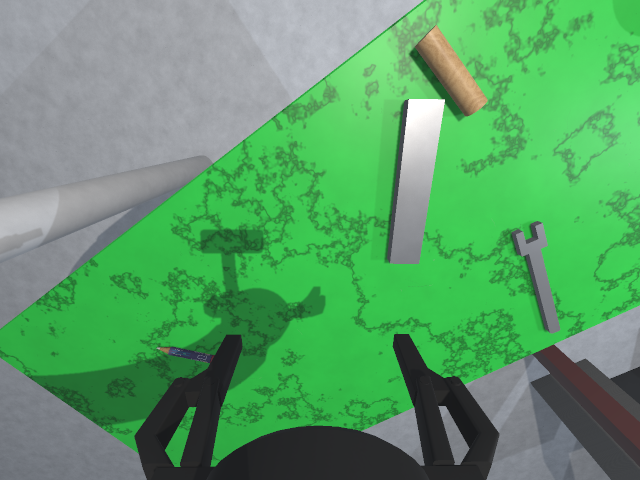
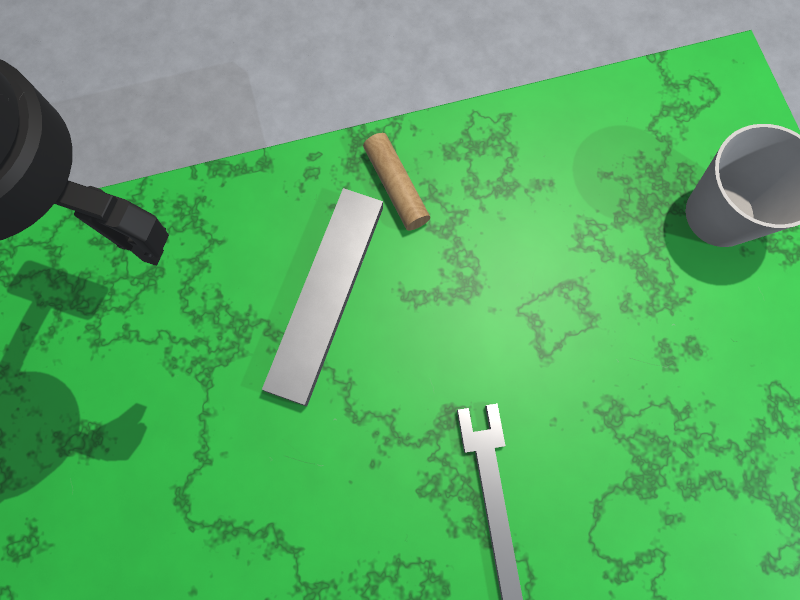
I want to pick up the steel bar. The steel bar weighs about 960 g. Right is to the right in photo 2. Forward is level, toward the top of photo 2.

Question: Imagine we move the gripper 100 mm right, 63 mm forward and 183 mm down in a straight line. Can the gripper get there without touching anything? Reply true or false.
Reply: true
